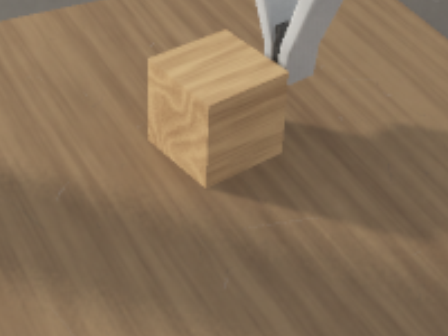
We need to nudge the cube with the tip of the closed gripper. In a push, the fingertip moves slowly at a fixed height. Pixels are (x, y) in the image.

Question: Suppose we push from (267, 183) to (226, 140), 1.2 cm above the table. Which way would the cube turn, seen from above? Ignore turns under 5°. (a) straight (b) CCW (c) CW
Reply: a
